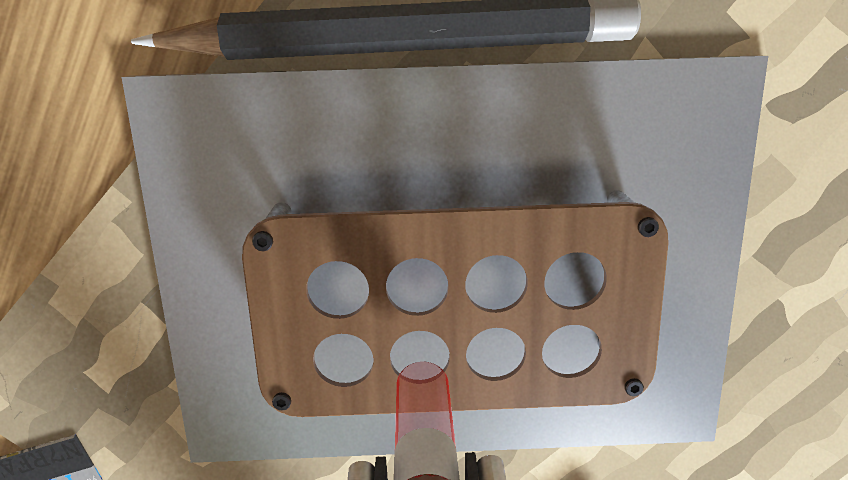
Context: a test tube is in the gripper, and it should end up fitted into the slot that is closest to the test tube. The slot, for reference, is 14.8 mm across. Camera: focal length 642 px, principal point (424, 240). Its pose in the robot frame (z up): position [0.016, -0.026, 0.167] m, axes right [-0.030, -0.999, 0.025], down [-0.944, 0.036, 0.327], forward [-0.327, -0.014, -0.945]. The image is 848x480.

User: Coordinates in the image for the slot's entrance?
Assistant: (419, 357)
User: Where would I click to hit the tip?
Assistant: (422, 382)
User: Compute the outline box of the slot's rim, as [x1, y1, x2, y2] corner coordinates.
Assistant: [389, 330, 449, 383]
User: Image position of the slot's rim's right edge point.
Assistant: (449, 356)
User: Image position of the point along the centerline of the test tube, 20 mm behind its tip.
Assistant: (424, 435)
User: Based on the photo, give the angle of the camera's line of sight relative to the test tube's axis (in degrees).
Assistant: 32
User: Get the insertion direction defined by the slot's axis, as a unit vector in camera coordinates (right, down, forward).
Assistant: [-0.02, -0.33, 0.94]
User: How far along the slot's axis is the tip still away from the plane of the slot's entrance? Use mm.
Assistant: 10.3 mm
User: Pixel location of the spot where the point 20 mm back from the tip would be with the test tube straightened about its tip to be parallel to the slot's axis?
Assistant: (424, 435)
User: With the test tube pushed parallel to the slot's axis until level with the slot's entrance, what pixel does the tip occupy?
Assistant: (421, 359)
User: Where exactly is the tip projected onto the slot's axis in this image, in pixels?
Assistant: (420, 379)
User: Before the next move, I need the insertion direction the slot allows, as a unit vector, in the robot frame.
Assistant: [0.00, 0.00, -1.00]
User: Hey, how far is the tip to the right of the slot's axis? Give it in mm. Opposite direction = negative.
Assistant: 0.4
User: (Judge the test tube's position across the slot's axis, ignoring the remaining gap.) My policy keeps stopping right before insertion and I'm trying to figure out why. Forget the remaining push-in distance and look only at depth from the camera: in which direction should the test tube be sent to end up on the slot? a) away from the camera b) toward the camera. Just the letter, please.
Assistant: b
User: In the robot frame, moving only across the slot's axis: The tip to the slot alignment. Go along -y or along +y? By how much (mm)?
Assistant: 0.4 mm +y
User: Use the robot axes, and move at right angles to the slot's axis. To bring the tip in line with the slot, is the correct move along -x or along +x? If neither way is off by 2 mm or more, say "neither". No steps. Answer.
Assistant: neither
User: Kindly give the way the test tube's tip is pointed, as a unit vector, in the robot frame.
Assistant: [0.00, 0.00, -1.00]
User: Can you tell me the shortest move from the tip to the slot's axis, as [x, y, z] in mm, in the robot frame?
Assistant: [0.6, 0.4, 0.0]
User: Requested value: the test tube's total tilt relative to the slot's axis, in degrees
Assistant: 0
